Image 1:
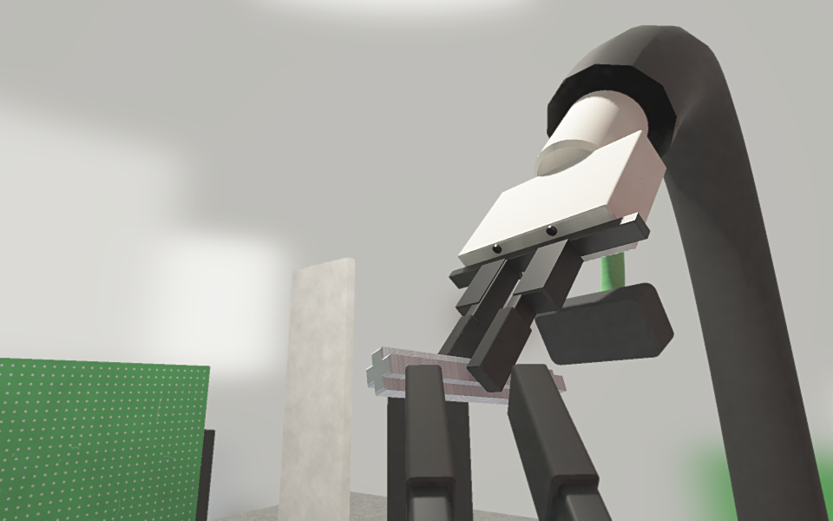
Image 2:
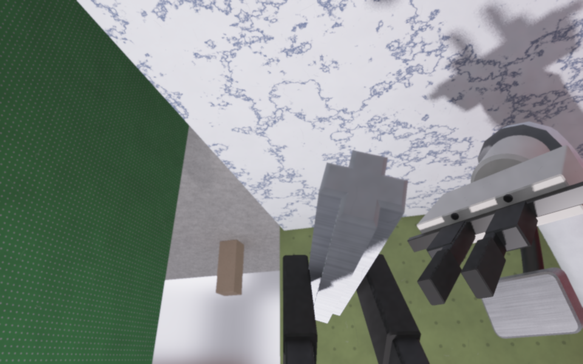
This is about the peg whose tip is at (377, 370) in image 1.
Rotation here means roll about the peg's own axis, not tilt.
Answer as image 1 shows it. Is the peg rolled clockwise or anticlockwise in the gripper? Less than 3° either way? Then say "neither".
anticlockwise

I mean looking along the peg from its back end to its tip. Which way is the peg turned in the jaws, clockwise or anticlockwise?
clockwise

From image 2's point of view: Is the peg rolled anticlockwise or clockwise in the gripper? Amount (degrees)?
clockwise, 17°

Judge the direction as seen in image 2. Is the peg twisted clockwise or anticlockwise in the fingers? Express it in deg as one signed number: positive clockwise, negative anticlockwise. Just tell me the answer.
17
